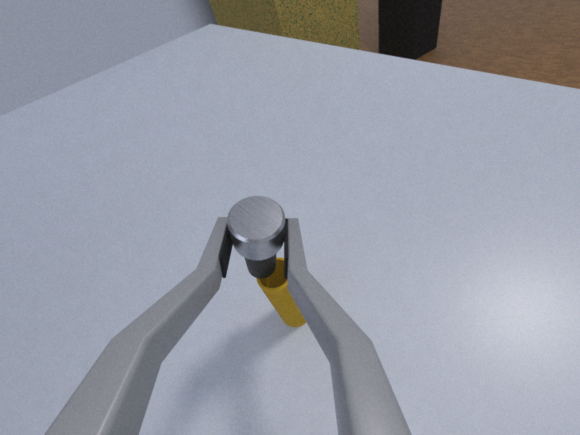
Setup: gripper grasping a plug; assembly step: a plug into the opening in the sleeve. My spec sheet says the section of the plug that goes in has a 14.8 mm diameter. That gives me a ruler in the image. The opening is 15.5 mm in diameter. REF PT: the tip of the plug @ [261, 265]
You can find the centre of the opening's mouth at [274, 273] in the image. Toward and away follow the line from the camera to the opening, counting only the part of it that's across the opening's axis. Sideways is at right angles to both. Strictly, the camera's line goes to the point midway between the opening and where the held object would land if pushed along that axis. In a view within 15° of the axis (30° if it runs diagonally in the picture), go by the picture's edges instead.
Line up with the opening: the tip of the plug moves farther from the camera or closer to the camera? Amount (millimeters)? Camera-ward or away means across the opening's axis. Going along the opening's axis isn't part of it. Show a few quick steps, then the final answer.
Tip at [261, 265], opening at [274, 273]
Gap along the axis ≈ 2.3 mm
Pushed straight in, it lands at [263, 267]
Its miss has a component of 10.5 px farther from the camera
Scale that way ≈ 1.69 px/mm
Offset = 10.5 / 1.69 = 6.2 mm
Answer: 6.2 mm closer
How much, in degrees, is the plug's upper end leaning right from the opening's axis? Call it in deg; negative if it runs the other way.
10
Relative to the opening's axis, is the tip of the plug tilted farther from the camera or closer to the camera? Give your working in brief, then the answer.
Tip at [261, 265]
30 mm back along its center line: [258, 233]
If it were straight, that would be at [237, 225]
The difference has a component of 13.5 px closer to the camera
At about 1.75 px/mm, that's 13.5 / 1.75 = 7.7 mm
Its upper end leans asin(7.7 / 30) = 15° that way, so its tip points farther from the camera
Answer: farther
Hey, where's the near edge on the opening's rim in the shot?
[281, 285]
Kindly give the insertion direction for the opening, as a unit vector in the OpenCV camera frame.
[0.25, 0.65, 0.71]
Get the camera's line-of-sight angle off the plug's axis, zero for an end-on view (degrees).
25
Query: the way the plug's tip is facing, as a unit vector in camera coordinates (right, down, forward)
[-0.03, 0.56, 0.83]
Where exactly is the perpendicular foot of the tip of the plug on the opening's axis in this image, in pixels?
[273, 270]
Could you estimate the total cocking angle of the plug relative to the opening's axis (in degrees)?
18
